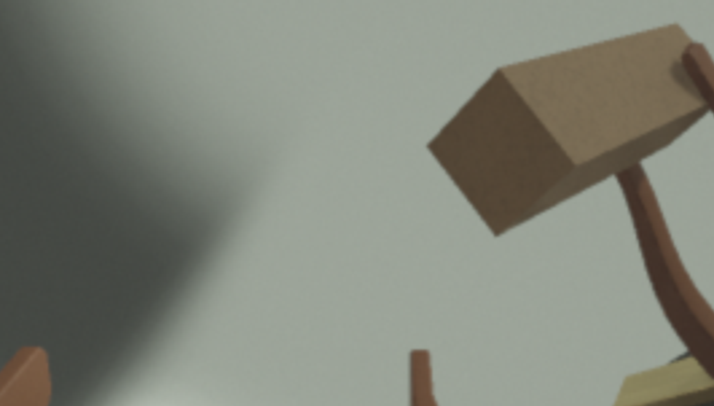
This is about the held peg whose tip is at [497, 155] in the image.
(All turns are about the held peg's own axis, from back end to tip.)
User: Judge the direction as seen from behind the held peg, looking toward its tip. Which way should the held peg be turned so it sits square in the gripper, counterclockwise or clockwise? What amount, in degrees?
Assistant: Counterclockwise, 14.2°
